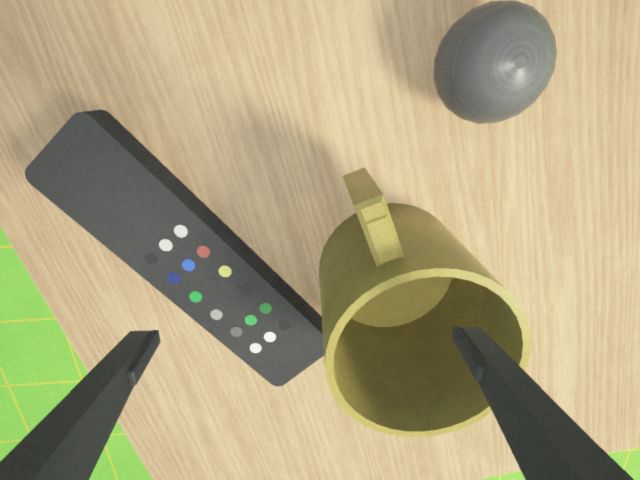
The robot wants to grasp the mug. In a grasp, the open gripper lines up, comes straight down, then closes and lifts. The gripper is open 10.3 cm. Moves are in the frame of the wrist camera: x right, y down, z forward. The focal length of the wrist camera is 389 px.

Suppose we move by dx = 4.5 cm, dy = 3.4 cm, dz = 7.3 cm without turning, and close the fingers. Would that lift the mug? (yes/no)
no

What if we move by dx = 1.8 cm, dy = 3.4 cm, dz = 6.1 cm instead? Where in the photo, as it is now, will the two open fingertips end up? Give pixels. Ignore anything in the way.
[245, 372] and [447, 369]

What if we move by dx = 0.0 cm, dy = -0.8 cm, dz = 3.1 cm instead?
[190, 297] and [427, 295]

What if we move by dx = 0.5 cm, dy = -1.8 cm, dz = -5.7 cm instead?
[69, 316] and [570, 311]
